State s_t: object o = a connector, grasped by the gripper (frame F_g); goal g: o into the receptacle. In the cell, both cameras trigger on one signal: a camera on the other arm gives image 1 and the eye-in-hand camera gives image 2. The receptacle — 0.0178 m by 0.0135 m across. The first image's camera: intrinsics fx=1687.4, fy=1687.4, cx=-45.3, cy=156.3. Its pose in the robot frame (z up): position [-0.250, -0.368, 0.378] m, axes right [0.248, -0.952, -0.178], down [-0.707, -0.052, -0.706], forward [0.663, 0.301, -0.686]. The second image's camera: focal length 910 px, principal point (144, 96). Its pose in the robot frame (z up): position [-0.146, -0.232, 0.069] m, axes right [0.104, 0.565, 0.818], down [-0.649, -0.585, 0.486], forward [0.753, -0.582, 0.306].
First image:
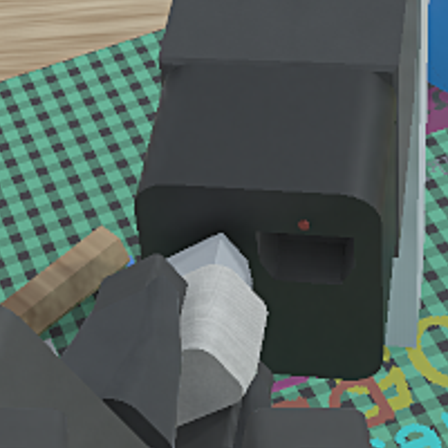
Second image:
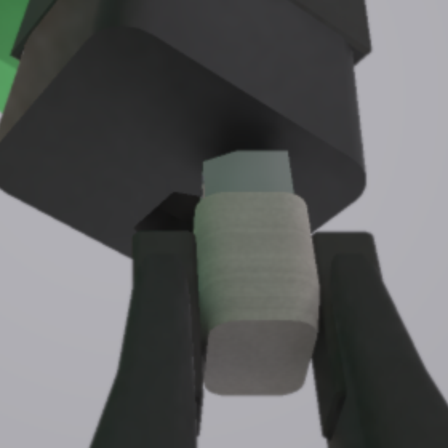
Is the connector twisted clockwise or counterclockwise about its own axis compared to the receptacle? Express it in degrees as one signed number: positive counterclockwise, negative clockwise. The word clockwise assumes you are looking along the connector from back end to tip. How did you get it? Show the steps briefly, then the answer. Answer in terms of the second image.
Across its tip, its midline runs from (201, 185) to (281, 185)
Matched to the receptacle, that would run from (209, 170) to (272, 199)
So it's rolled about 34° counterclockwise
=> 34

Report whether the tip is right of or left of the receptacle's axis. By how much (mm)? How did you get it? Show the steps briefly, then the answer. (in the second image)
Tip at (241, 185), receptacle at (183, 226)
Gap along the axis ≈ 3.8 mm
Pushed straight in, it lands at (241, 168)
Its miss has a component of 54.2 px right
Scale that way ≈ 5.82 px/mm
Offset = 54.2 / 5.82 = 9.3 mm
=> 9.3 mm right

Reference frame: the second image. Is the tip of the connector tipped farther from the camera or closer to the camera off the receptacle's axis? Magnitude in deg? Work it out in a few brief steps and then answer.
Tip at (241, 185)
30 mm back along its center line: (257, 351)
If it were straight, that would be at (236, 341)
The difference has a component of 9.9 px farther from the camera
At about 4.18 px/mm, that's 9.9 / 4.18 = 2.4 mm
Its back end leans asin(2.4 / 30) = 5° that way, so its tip points closer to the camera
=> 5 degrees closer

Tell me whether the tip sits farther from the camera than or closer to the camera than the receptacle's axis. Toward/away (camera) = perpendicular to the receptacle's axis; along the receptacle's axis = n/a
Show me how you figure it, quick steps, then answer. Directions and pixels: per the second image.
The second image: tip at (241, 185), receptacle at (183, 226)
The first image: tip at (206, 271), receptacle at (306, 258)
Let g be the gap along the axis, d the offset away from the second image's camera, and s the offset to the right in the second image
s ≈ 9.3 mm
In the second image it looks -7.7 mm out along the axis: 0.75 g + 0.66 d - 0.02 s = -7.7
In the first image it looks 5.3 mm out along the axis: 0.75 g - 0.44 d - 0.49 s = 5.3
Solving: g = 3.9 mm, d = -15.8 mm
=> Closer

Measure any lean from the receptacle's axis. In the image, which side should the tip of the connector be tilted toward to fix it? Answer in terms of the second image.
Right

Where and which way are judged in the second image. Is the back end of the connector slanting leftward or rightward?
It slants rightward.
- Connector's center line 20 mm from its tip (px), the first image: (189, 345)
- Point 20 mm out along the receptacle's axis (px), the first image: (293, 342)
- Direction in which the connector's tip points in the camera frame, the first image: [0.26, -0.61, 0.75]
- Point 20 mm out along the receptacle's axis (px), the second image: (174, 320)
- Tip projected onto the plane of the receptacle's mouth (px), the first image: (209, 256)

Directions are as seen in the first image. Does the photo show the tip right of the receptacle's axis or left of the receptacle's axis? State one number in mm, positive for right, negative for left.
-17.8

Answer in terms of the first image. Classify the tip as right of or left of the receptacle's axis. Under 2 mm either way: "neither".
Left
